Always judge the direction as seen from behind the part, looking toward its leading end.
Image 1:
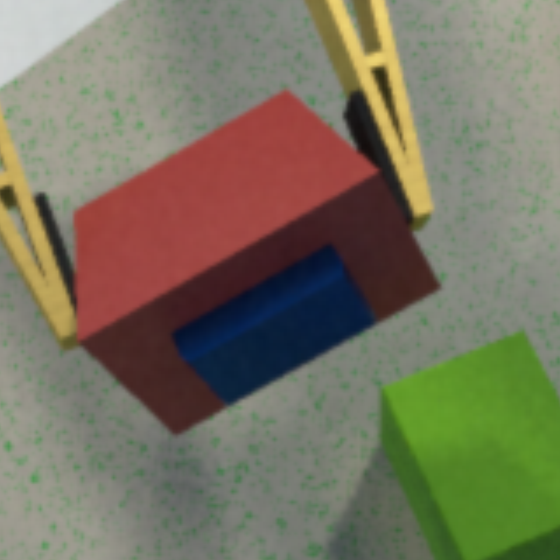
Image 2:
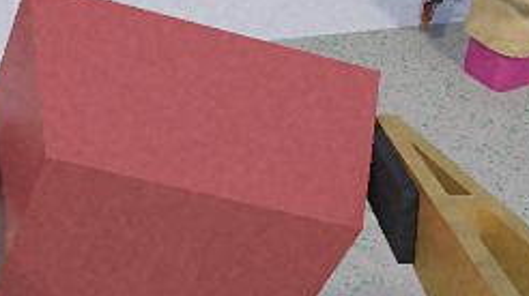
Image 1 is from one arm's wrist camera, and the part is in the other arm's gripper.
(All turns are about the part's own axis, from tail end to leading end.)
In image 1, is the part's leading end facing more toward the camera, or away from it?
Toward

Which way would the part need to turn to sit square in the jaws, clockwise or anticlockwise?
Anticlockwise

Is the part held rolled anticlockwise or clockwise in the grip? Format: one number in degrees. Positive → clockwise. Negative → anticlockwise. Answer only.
18
